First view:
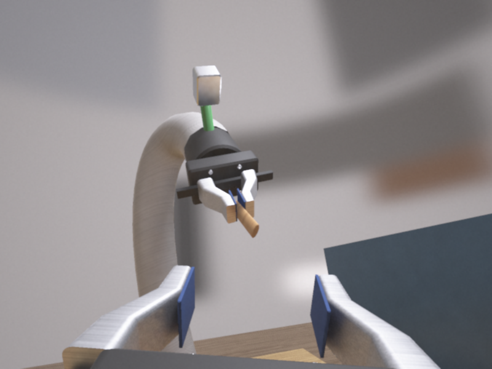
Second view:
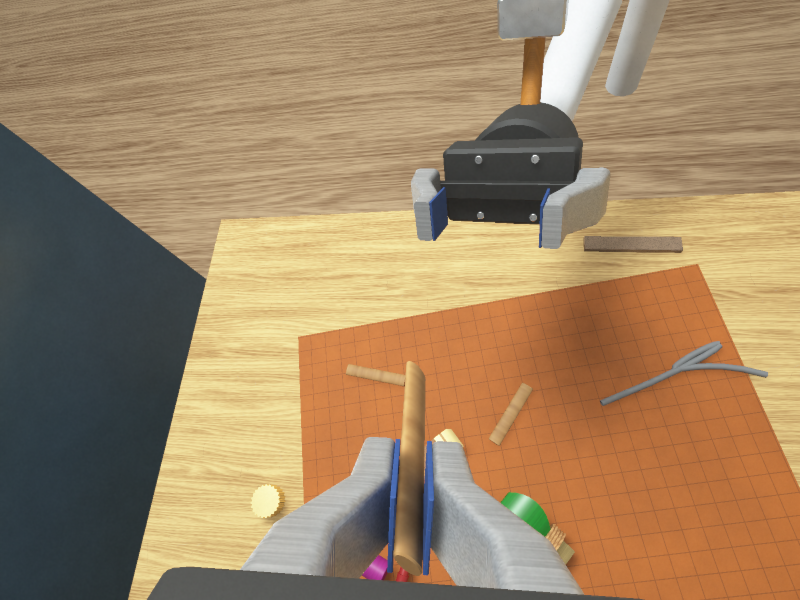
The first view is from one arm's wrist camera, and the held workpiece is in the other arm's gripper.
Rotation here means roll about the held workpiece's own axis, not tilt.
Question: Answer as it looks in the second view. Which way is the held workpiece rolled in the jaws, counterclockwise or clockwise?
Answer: counterclockwise
